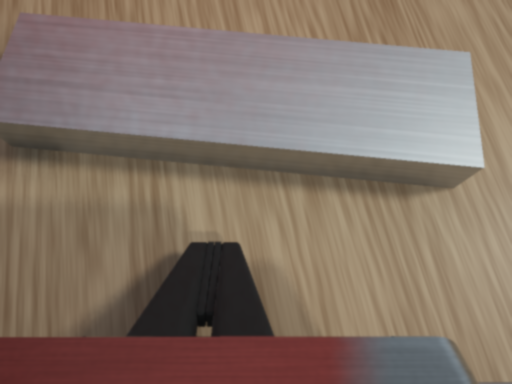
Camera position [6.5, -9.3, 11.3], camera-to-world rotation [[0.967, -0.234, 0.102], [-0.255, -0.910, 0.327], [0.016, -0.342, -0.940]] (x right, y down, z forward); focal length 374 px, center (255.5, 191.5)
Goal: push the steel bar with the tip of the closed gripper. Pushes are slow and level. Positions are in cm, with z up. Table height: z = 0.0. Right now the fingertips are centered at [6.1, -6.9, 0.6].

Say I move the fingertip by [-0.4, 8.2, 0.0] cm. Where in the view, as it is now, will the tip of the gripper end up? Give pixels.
[154, 30]

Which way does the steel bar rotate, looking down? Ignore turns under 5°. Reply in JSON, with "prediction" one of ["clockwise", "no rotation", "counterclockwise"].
{"prediction": "clockwise"}

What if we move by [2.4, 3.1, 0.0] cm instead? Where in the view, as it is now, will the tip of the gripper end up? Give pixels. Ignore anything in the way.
[267, 136]

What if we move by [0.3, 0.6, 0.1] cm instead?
[219, 223]

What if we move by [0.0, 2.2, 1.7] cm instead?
[190, 152]

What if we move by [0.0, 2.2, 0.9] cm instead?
[195, 166]
